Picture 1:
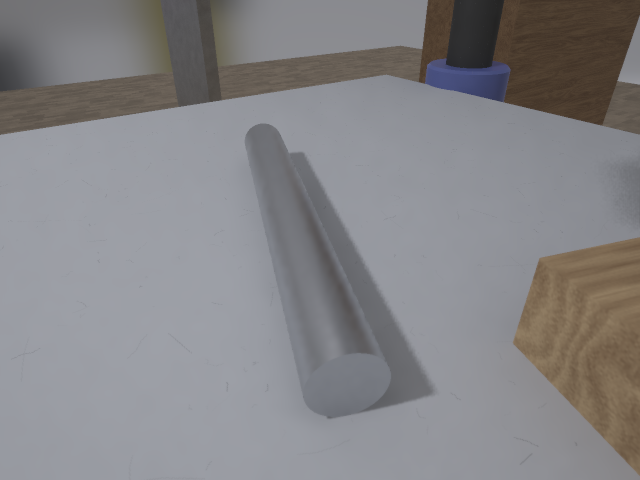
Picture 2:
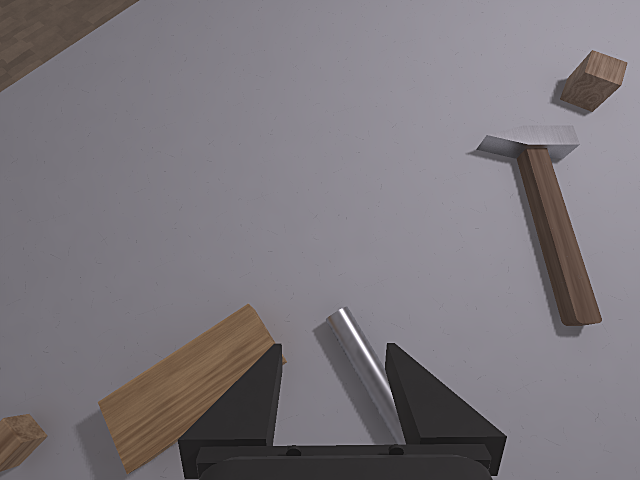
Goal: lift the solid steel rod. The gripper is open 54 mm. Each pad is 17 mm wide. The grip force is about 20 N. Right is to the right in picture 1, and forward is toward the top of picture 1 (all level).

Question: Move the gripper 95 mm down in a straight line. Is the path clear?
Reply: Yes
